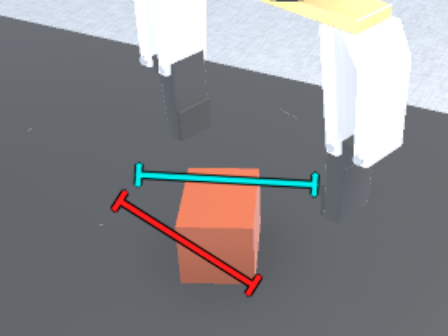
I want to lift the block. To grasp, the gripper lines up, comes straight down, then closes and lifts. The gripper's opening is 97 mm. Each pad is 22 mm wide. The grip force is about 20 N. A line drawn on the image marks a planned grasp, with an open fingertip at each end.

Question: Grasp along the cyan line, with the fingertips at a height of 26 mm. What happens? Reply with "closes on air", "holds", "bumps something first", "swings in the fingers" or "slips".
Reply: holds
